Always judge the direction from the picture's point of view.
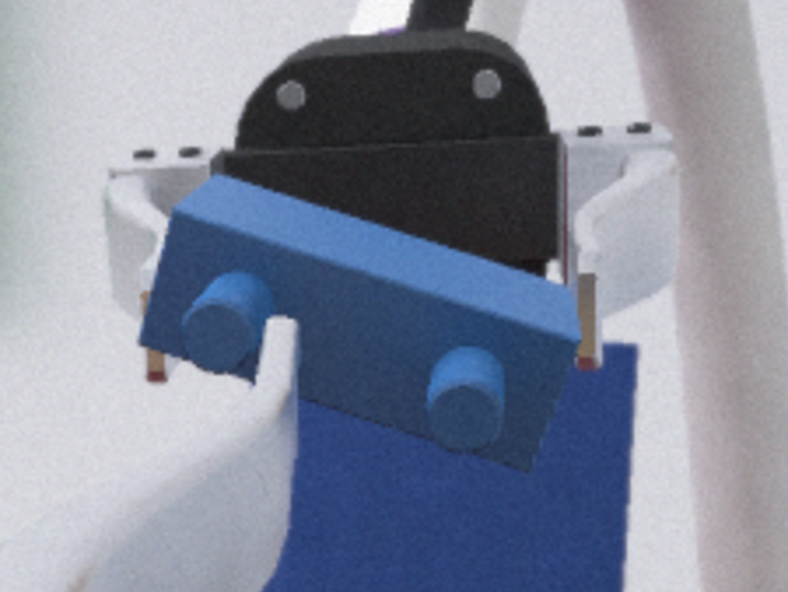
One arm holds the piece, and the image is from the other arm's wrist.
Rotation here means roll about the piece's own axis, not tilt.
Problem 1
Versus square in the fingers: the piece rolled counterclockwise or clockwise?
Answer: clockwise
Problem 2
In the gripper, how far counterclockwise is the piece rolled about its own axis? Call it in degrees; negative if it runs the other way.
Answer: -20
